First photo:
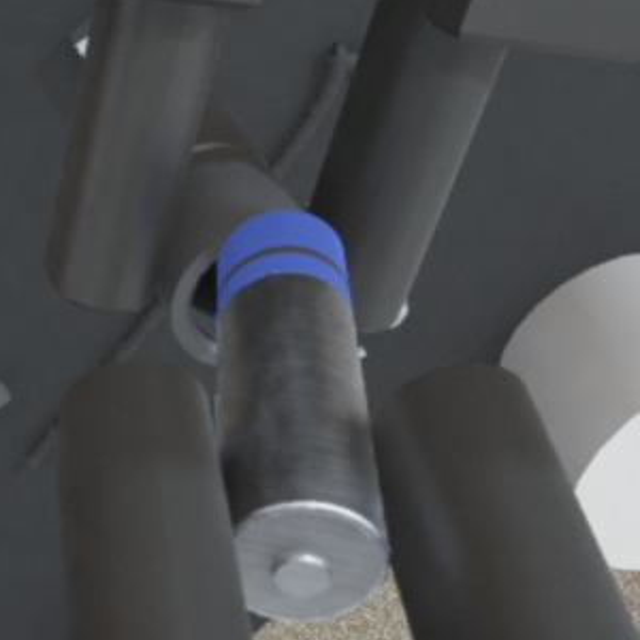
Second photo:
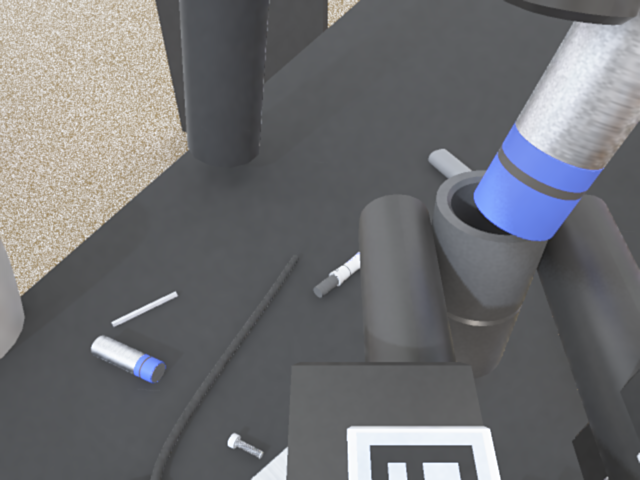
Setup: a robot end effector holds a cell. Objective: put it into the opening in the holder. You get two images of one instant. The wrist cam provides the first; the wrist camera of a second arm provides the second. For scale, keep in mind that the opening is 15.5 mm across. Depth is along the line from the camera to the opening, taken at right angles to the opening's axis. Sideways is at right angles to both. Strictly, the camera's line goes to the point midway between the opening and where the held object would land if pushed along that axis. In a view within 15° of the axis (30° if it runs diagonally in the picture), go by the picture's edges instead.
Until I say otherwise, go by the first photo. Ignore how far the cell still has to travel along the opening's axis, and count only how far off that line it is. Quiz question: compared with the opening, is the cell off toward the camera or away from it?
Toward it
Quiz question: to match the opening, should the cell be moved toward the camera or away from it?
Away from it
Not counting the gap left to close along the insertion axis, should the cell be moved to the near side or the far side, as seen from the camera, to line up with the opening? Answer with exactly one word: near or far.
far
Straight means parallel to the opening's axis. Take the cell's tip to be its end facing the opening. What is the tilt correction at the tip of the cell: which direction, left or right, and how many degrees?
Left, 14°
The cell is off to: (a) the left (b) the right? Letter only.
b
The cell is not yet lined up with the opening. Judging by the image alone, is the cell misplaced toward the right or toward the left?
Toward the right
